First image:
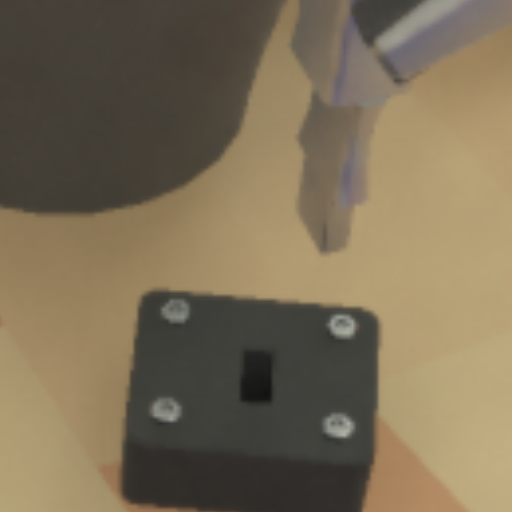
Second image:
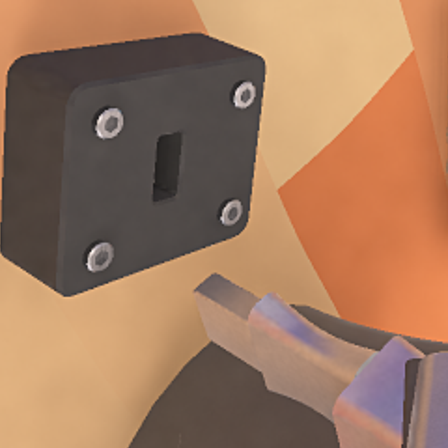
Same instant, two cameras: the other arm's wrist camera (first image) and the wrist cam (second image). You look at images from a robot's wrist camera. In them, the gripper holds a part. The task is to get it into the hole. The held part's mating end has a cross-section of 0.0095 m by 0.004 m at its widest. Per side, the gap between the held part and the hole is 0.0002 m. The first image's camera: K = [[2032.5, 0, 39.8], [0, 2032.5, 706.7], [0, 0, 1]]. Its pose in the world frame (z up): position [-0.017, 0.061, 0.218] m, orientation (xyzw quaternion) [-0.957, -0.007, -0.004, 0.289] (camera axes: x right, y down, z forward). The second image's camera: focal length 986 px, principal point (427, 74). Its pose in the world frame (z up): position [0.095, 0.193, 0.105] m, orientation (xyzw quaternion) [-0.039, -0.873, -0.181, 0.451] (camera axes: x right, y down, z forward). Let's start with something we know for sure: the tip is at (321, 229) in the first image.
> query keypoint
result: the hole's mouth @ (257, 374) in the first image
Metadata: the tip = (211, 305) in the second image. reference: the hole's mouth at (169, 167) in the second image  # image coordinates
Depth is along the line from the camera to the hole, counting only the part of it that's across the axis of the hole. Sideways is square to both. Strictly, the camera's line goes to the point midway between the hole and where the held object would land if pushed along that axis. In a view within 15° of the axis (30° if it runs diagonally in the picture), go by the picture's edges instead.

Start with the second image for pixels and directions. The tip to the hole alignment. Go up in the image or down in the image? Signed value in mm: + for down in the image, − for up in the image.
-13
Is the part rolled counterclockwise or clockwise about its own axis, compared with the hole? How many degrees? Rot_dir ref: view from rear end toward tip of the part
Counterclockwise, 24 degrees
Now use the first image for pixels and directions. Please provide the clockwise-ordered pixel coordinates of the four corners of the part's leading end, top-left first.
(296, 210), (321, 205), (346, 249), (320, 255)
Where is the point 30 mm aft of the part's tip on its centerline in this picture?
(353, 47)
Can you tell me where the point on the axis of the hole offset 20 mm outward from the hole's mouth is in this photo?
(272, 270)
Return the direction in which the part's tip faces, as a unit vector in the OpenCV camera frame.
[-0.02, 0.56, 0.83]
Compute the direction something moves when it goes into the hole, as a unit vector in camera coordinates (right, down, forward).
[-0.01, 0.55, 0.83]
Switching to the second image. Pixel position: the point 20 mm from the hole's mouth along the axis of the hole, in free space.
(272, 219)
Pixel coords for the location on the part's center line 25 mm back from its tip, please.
(358, 395)
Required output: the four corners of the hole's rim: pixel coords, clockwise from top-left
(159, 137), (184, 131), (178, 196), (153, 204)
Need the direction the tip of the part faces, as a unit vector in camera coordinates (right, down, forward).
[-0.80, -0.29, 0.53]
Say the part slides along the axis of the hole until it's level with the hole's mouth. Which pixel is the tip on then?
(126, 255)
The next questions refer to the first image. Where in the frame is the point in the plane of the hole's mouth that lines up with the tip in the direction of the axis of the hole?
(306, 319)
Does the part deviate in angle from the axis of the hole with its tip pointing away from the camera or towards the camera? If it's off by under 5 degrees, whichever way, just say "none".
none
